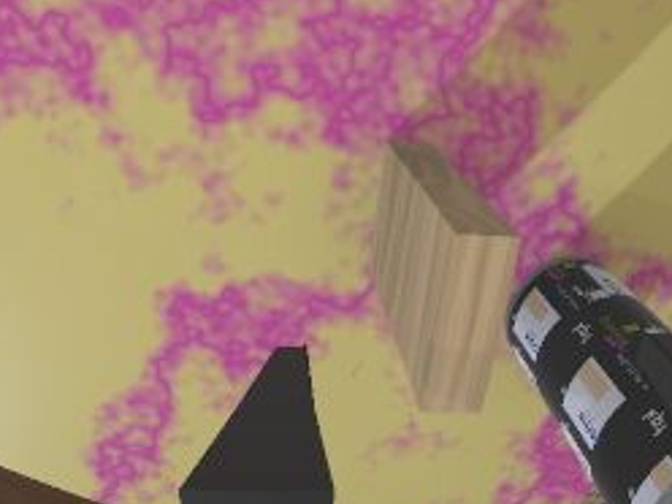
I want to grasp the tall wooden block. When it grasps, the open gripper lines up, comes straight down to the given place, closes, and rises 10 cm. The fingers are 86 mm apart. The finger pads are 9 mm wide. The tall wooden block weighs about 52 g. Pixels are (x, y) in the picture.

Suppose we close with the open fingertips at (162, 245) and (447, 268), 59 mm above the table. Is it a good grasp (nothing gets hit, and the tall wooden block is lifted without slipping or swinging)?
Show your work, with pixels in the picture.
Way in: a finger hits the tall wooden block at (484, 343).
Answer: No.
